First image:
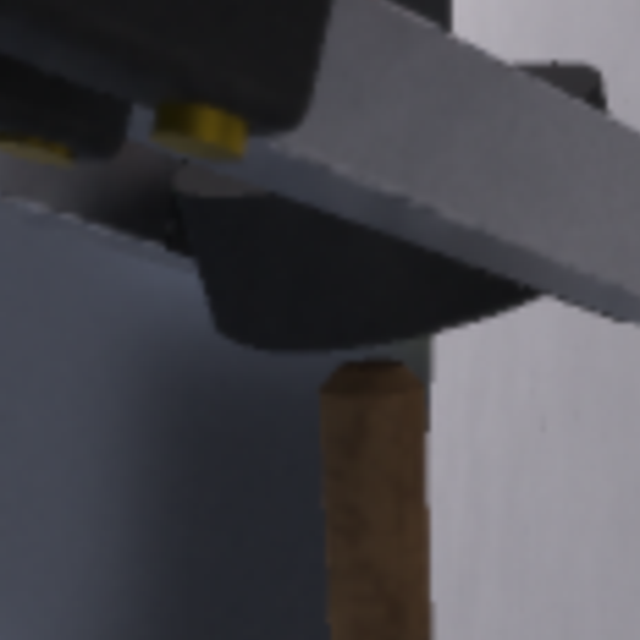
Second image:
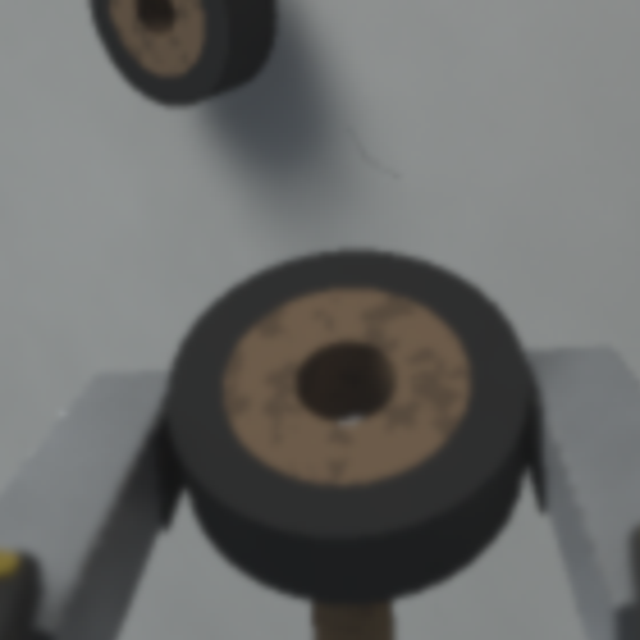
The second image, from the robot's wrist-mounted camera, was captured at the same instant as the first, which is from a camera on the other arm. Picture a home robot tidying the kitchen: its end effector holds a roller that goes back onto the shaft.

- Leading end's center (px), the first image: (419, 276)
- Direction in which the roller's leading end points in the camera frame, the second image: [0.09, 0.67, 0.74]
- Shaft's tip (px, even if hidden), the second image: (348, 540)
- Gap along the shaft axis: 6.9 mm
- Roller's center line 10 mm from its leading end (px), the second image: (347, 399)
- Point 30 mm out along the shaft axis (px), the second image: (336, 302)
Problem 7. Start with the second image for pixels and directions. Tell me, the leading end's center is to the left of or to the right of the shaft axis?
Right
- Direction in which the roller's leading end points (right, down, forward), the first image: [0.24, 0.88, 0.41]
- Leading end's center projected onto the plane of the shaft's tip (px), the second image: (356, 507)
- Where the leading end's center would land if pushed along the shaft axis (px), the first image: (421, 357)
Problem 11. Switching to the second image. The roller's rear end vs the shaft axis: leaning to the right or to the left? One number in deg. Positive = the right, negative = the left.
-2.2
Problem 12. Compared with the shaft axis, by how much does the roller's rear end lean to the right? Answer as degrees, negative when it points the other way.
-2.2
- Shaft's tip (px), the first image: (371, 364)
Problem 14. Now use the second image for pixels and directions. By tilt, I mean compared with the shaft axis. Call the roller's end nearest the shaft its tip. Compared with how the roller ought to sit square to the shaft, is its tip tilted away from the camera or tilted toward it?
Away from the camera
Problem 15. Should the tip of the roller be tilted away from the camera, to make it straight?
No
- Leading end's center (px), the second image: (354, 458)
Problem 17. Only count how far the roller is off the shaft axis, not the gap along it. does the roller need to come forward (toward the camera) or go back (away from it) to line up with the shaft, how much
forward, 5.0 mm
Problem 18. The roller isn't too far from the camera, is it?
Yes, it is.
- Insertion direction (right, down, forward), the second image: [0.05, 0.83, 0.56]
